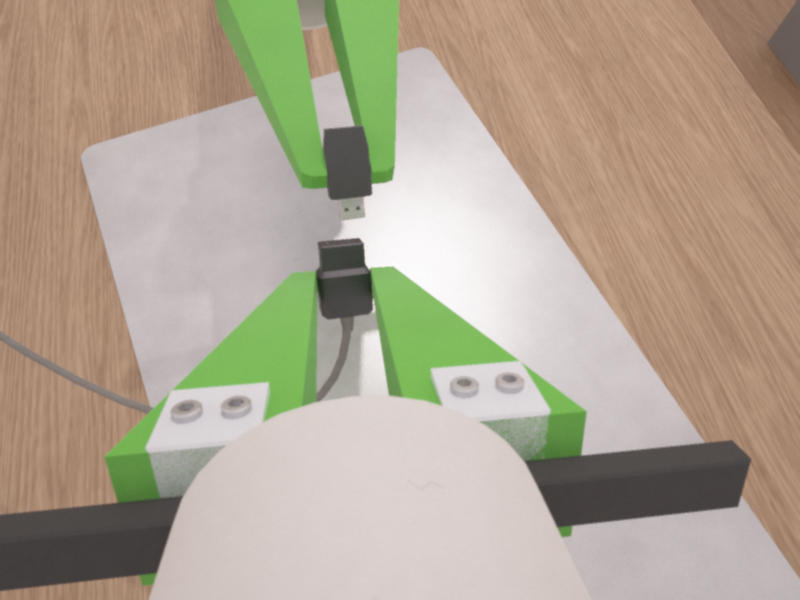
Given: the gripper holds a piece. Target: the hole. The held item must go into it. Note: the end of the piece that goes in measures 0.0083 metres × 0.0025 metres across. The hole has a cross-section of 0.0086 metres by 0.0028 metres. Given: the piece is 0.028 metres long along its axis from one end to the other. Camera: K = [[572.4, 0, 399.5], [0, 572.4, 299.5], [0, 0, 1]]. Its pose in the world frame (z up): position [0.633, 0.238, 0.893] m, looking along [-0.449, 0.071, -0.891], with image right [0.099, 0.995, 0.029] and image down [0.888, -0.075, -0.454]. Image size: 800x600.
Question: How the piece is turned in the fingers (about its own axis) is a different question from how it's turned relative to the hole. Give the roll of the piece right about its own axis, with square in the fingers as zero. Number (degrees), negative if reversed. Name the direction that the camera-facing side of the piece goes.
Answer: 0
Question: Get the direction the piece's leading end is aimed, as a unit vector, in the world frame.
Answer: [0.69, 0.03, -0.73]
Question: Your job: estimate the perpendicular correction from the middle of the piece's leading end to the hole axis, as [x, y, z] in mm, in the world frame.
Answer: [2.6, -4.4, 2.5]
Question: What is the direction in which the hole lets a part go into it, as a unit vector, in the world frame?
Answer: [0.69, 0.00, -0.72]
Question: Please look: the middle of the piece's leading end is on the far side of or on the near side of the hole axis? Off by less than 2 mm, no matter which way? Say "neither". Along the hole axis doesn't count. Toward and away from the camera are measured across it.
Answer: far side
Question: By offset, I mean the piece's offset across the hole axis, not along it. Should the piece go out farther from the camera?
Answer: No
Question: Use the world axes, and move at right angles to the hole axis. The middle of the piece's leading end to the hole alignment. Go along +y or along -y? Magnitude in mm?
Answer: -y, 4 mm
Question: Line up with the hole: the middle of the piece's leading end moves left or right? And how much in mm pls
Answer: left, 4 mm
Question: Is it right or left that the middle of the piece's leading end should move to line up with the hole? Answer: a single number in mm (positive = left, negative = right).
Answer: 4
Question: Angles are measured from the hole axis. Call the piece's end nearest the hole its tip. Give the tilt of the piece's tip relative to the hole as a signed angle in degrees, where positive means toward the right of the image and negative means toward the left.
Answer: +2°
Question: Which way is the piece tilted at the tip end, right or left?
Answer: Right
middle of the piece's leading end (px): x=352, y=218
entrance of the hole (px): x=340, y=241
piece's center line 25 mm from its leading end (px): x=344, y=137
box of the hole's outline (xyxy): [326, 239, 354, 244]
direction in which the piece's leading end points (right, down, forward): [0.07, 0.94, 0.34]
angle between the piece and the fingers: 49°
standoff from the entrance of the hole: 6 mm
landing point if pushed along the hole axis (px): x=354, y=238
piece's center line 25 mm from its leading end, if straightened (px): x=346, y=137
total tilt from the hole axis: 2°
